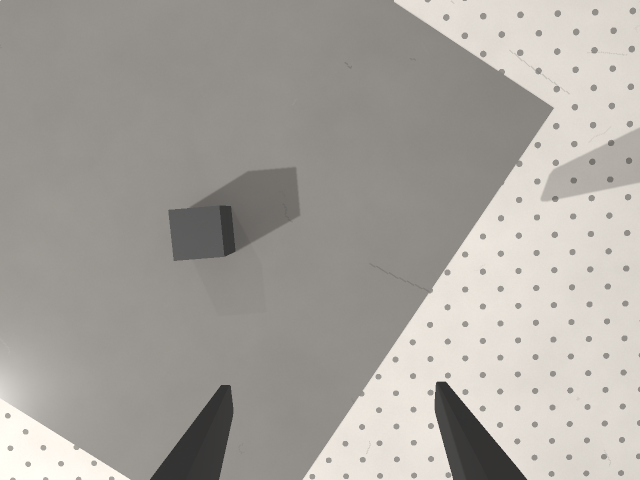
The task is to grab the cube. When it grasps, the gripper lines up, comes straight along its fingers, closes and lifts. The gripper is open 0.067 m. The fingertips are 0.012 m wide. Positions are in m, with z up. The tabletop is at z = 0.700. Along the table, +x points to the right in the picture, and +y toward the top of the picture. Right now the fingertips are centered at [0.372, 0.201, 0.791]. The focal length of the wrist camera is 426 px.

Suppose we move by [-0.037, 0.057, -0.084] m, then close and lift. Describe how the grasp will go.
A finger hits the cube on the way in.
